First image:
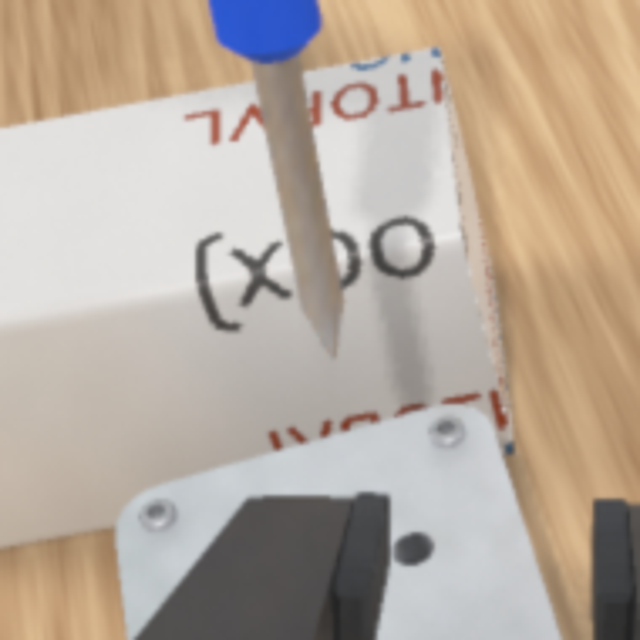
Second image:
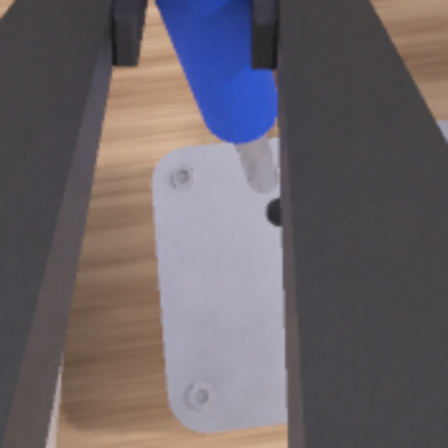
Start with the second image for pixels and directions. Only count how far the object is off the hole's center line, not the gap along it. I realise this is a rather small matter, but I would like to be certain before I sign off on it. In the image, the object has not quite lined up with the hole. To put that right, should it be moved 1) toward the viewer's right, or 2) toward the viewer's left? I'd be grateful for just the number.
1

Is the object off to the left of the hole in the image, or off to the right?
It's off to the left.

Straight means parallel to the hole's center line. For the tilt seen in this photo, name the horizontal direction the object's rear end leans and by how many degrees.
Left, 7°

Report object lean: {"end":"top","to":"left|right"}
{"end":"top","to":"left"}

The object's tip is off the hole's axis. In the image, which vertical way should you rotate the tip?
Up

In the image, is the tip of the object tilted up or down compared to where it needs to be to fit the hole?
down

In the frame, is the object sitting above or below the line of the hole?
Below
